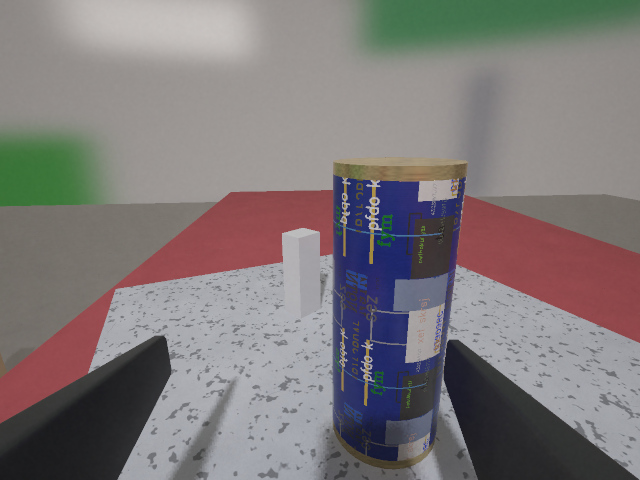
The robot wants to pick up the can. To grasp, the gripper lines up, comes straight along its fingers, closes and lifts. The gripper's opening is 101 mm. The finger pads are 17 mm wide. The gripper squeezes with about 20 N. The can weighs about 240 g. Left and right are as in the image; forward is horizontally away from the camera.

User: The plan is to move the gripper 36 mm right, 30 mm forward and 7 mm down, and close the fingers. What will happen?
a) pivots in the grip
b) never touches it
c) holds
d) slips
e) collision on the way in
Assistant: c

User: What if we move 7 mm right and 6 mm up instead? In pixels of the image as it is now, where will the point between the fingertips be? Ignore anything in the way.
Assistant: (323, 341)

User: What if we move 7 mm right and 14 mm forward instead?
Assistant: (323, 335)
